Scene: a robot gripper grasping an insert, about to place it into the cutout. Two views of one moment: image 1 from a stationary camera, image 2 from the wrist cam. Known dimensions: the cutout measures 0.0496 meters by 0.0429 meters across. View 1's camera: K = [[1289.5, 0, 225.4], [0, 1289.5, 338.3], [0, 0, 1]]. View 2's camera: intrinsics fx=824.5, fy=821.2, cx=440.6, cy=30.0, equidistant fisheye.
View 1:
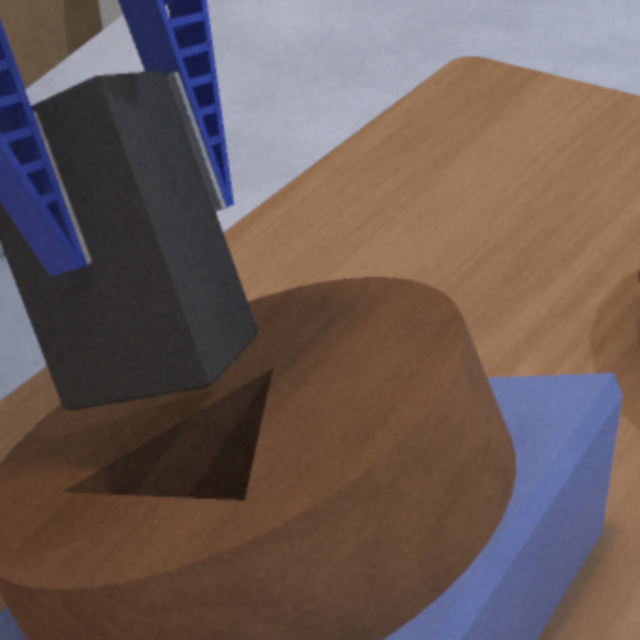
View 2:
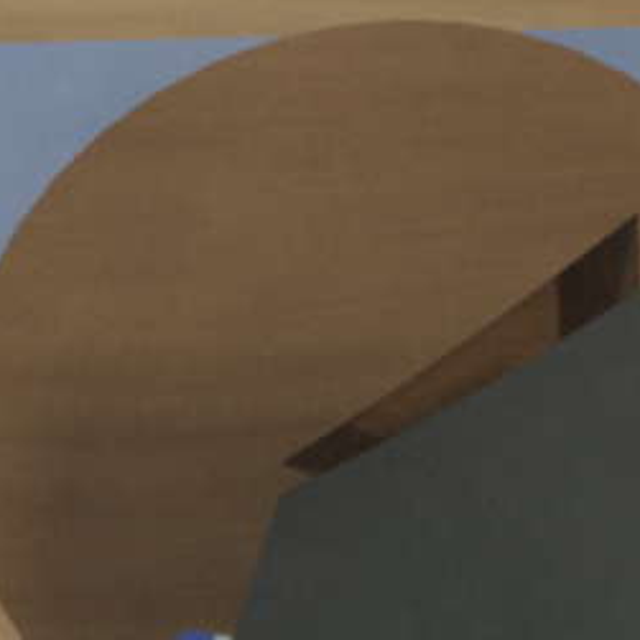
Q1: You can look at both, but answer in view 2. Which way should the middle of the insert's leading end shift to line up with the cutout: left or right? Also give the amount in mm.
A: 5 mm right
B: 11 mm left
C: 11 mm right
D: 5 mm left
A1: A
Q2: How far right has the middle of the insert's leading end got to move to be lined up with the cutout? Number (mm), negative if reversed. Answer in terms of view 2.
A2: 5
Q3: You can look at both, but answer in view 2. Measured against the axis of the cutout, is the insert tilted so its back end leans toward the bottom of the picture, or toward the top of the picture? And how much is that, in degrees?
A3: down, 6.2 degrees
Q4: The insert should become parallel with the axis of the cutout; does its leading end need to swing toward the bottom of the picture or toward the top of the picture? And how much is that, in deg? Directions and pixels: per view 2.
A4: down, 6.2 degrees
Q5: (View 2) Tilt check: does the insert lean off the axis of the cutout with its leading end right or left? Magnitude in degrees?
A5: right, 12.6 degrees
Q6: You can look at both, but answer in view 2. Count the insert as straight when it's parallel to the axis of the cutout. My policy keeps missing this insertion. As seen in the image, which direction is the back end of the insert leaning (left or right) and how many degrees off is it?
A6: Left, 12.6 degrees
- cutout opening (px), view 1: x=191, y=450
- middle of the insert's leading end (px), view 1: x=178, y=378
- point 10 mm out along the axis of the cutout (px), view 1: x=169, y=406
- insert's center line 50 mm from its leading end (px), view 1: x=86, y=126
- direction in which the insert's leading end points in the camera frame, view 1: [0.33, 0.93, 0.14]
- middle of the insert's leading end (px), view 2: x=527, y=483
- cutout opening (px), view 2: x=532, y=432
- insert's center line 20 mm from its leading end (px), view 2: x=556, y=604
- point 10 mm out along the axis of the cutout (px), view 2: x=564, y=462
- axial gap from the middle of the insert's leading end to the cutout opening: 13 mm
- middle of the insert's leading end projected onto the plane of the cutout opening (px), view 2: x=489, y=440
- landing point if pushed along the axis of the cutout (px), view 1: x=206, y=434
